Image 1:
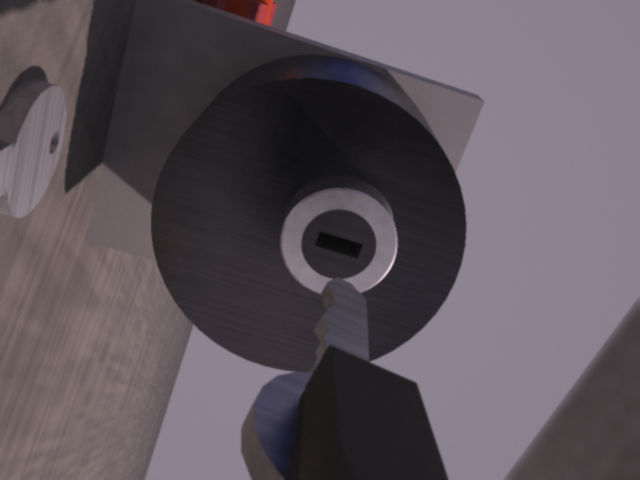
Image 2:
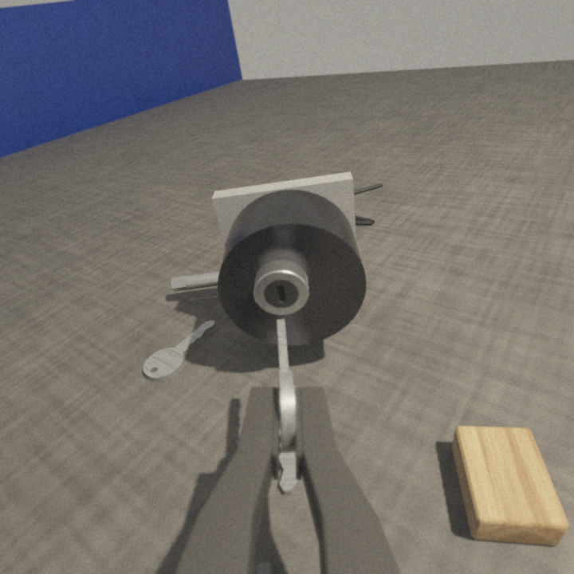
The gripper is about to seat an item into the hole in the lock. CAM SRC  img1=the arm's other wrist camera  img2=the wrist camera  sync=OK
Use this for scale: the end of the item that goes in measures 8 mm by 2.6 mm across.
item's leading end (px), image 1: (340, 286)
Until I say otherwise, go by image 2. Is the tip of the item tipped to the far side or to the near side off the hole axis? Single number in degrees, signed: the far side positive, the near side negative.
0.5
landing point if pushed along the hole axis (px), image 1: (339, 245)
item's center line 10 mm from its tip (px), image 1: (339, 318)
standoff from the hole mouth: 18 mm
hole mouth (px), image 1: (338, 244)
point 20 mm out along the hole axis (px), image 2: (280, 327)
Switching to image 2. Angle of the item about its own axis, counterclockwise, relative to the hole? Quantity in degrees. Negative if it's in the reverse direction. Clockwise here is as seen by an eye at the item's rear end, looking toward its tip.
-8.3
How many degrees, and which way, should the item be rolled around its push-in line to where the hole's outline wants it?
8.3° counterclockwise.
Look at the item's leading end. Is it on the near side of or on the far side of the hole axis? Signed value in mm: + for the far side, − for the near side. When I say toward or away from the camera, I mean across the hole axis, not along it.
0
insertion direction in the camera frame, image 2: [0.00, -0.59, 0.81]
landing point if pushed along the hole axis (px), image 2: (281, 294)
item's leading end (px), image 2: (280, 322)
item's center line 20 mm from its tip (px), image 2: (283, 363)
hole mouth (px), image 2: (281, 294)
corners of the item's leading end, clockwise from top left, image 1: (337, 277), (350, 283), (343, 295), (330, 289)
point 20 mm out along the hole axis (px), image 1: (339, 292)
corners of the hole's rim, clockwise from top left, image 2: (275, 286), (283, 285), (286, 302), (279, 303)
